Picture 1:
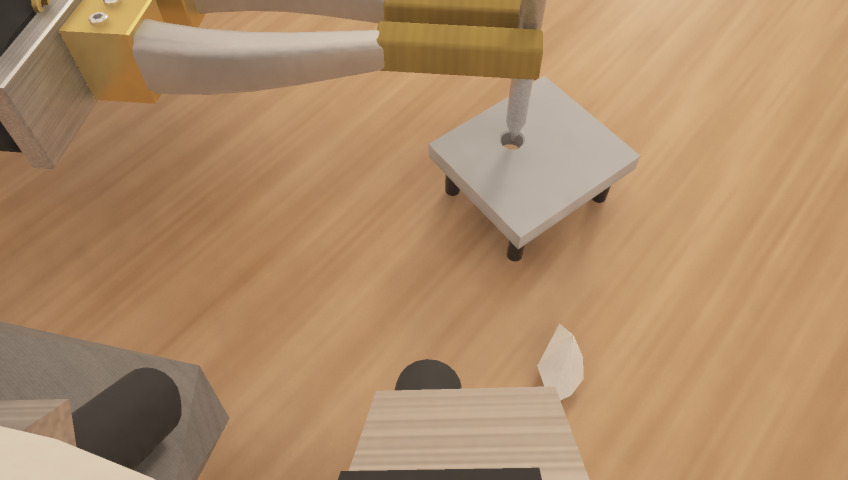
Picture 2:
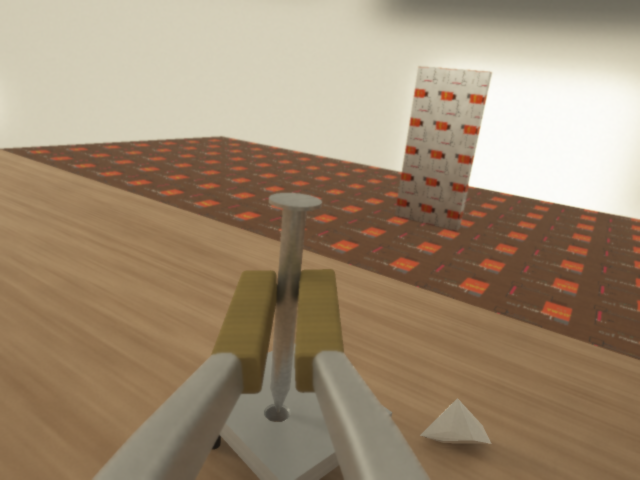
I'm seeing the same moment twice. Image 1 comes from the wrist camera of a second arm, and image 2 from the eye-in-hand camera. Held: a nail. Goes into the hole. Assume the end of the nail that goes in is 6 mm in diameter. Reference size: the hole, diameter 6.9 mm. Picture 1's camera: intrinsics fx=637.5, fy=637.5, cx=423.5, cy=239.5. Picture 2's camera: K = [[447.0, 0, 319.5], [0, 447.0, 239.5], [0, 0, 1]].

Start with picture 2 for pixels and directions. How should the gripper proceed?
It's lined up and straight, so push it straight in.
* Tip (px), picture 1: [513, 139]
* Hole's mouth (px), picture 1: [512, 139]
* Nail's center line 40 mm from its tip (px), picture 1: [528, 36]
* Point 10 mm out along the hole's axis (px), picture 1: [515, 117]
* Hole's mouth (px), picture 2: [277, 412]
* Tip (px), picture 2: [278, 411]
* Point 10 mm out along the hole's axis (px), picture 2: [279, 384]
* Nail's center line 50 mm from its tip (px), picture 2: [290, 255]
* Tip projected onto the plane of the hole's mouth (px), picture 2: [278, 411]
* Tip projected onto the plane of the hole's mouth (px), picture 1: [513, 140]
